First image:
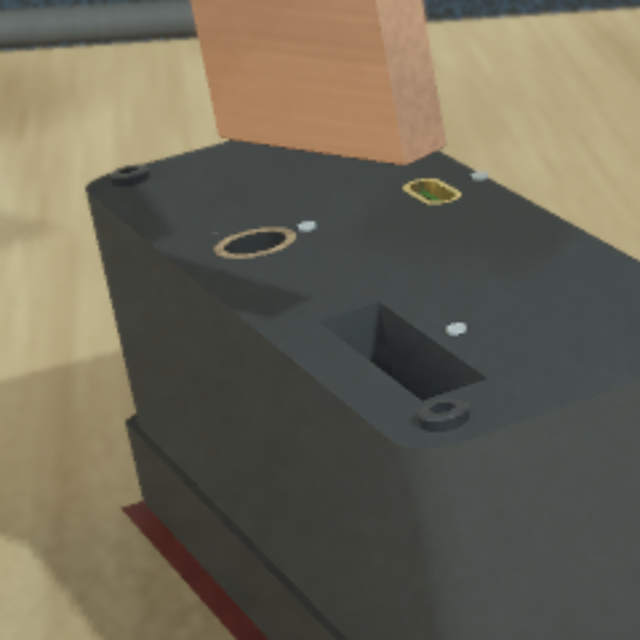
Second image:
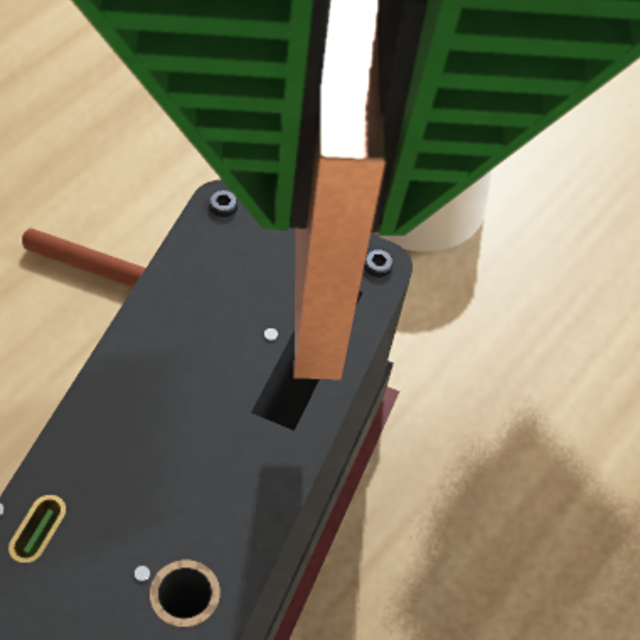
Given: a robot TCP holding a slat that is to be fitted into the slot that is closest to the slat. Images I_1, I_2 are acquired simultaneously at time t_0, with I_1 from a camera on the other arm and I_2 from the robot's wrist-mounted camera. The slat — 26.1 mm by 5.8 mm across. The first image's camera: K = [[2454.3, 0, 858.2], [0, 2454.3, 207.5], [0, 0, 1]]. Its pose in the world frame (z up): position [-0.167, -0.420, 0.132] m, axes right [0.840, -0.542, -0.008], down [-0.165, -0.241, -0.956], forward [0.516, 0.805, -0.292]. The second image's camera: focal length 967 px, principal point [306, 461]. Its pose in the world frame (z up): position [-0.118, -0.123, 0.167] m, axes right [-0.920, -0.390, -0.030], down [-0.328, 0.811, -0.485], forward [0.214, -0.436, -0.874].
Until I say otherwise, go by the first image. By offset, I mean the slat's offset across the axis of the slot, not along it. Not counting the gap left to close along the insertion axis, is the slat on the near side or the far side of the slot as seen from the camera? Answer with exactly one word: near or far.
far
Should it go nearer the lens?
Yes
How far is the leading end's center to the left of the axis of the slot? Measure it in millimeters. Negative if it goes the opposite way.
2.9
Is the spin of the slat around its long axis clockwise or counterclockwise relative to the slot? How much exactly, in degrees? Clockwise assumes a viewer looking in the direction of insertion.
23 degrees counterclockwise
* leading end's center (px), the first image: [330, 142]
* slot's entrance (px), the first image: [399, 349]
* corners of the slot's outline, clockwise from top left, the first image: [317, 321], [379, 302], [488, 378], [422, 401]
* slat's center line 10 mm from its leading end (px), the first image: [312, 46]
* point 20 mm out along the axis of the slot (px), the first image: [365, 161]
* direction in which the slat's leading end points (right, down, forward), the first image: [0.10, 0.93, 0.35]
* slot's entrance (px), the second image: [308, 350]
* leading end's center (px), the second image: [317, 293]
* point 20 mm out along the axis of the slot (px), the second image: [320, 267]
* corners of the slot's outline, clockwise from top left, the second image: [322, 276], [363, 292], [294, 430], [250, 412]
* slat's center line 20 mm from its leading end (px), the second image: [332, 184]
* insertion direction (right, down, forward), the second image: [-0.07, 0.44, 0.89]
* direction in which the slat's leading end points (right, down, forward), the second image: [-0.07, 0.44, 0.89]
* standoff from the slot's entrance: 21.2 mm
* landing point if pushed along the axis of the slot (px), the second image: [305, 378]
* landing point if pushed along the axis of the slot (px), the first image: [367, 339]
